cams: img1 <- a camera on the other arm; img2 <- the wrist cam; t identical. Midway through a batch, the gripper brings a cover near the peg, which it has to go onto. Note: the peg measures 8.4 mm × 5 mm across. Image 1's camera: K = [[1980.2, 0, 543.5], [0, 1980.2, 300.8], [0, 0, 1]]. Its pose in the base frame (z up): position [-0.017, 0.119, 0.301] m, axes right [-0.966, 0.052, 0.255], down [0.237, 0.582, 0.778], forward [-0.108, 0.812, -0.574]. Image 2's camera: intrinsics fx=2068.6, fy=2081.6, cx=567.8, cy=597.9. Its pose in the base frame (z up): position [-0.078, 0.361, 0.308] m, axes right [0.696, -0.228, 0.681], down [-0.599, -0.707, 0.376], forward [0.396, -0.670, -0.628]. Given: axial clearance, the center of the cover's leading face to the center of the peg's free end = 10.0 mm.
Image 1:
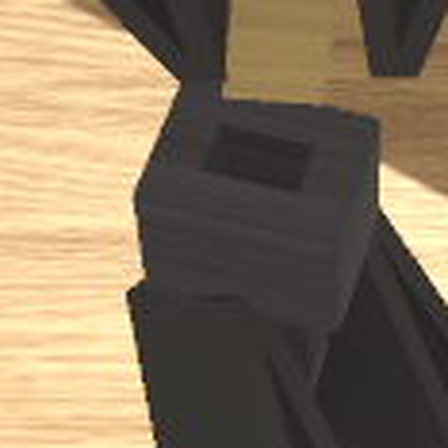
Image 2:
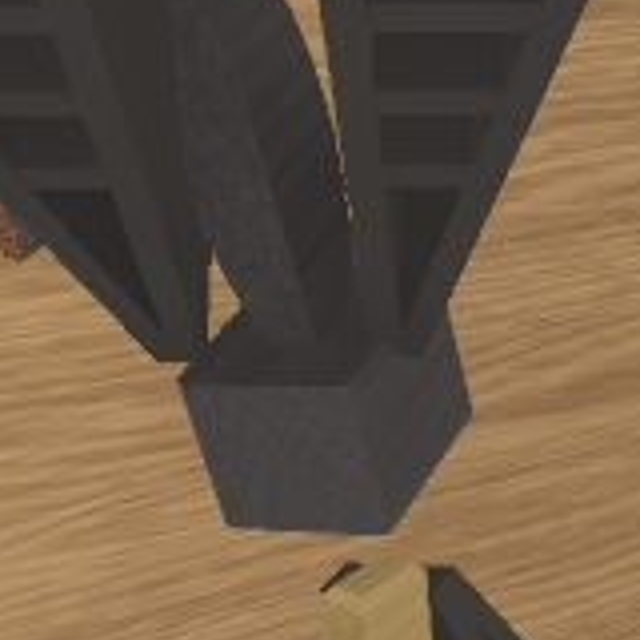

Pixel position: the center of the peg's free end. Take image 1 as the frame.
(270, 89)
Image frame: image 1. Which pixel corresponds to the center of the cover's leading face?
(258, 158)
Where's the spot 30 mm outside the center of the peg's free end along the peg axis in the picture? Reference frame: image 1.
(242, 311)
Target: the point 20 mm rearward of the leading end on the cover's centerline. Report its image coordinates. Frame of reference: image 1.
(266, 282)
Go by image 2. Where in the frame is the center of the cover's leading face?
(352, 468)
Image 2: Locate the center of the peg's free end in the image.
(372, 574)
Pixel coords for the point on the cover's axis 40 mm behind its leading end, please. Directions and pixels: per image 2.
(219, 12)
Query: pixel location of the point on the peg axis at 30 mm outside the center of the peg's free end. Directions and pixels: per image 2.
(343, 254)
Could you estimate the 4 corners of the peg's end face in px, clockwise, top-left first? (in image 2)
(334, 585), (384, 552), (410, 562), (360, 596)
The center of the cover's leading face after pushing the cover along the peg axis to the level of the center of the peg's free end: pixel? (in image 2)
(362, 568)
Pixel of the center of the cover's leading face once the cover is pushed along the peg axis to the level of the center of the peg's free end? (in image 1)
(268, 78)
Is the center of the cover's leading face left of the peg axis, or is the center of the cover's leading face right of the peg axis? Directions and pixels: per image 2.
Left
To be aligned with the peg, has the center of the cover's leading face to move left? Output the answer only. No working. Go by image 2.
No
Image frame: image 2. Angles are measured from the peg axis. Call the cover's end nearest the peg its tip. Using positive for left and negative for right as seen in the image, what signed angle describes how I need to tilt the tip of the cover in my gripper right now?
9.5°
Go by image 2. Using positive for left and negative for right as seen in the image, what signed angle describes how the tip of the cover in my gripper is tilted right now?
-9.5°
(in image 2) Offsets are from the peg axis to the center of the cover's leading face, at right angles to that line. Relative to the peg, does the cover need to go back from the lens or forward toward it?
Forward toward the lens, 1.1 mm.
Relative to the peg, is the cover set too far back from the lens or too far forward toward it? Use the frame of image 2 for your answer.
Too far back from the lens, 1.1 mm.
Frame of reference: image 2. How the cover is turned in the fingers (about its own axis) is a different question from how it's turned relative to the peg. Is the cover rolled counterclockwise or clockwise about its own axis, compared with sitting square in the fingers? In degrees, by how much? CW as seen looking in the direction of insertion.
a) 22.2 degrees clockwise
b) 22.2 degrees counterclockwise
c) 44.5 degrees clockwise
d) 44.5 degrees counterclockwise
a
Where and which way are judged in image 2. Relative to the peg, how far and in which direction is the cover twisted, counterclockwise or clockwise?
It's twisted 17.3° counterclockwise.
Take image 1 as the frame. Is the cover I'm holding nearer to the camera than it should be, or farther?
It's farther than it should be.
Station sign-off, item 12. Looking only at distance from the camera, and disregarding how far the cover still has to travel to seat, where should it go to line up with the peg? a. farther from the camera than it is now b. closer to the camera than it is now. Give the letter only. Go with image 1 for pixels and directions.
b
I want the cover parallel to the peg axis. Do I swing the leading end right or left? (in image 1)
Right
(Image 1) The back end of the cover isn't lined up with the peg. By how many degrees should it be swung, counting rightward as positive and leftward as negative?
-6.2°
